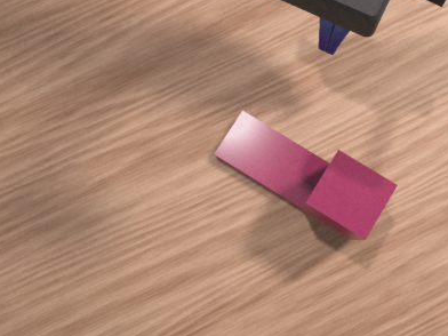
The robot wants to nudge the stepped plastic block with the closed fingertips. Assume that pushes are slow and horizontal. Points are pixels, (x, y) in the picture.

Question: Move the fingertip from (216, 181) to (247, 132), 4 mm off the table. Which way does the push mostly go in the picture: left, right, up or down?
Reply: up

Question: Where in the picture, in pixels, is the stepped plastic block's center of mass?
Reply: (328, 189)

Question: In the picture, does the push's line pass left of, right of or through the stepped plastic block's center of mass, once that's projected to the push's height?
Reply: Left of it

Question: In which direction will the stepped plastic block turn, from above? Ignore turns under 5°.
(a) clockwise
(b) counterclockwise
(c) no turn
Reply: a
